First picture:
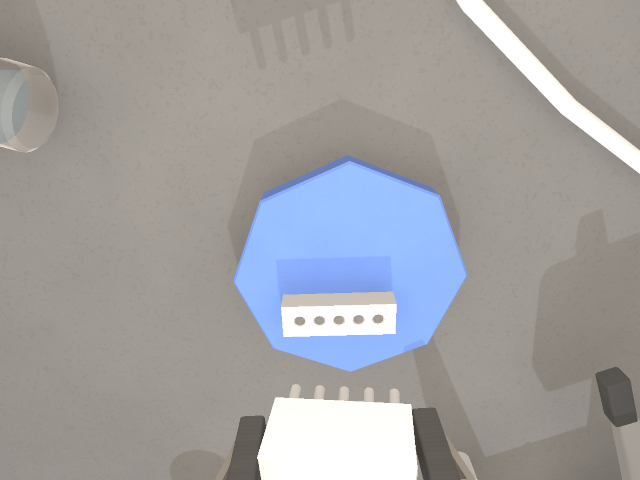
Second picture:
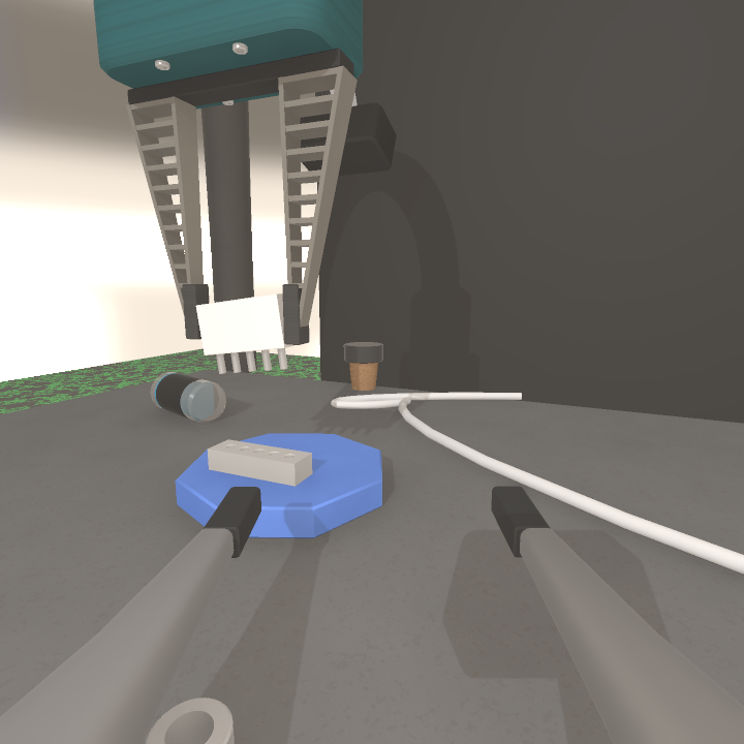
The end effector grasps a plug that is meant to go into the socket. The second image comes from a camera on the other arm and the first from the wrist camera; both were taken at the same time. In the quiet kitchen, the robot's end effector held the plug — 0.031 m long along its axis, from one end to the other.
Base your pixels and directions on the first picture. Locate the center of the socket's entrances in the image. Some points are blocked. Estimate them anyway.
x=339, y=320
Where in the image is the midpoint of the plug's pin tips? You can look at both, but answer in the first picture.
x=344, y=390
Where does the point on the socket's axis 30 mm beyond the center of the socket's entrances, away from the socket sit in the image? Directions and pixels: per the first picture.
x=343, y=370
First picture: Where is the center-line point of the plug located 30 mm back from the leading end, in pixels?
x=336, y=473
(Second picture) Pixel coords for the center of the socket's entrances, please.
x=259, y=450
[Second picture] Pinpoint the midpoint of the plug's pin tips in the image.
x=252, y=371
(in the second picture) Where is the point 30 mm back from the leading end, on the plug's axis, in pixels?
x=241, y=301
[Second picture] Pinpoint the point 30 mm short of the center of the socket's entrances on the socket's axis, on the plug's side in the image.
x=256, y=385
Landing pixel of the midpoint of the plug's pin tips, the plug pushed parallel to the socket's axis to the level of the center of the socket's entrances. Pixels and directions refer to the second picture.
x=256, y=452
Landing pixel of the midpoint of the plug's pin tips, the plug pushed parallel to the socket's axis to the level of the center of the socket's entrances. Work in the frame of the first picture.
x=339, y=325
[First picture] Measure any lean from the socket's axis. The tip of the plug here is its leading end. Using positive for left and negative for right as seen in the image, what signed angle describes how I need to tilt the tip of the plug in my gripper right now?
7°
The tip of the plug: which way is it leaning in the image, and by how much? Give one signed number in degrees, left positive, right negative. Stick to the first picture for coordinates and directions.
-7°
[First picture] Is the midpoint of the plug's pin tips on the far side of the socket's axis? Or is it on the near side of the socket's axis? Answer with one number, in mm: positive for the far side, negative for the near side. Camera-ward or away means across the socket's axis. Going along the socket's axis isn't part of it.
2
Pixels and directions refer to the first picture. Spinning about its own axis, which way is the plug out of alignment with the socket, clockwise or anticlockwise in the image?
It's out anticlockwise.
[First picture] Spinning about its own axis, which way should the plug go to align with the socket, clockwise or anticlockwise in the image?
It should go clockwise.
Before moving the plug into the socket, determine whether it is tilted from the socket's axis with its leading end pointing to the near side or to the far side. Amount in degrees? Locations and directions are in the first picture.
0 degrees
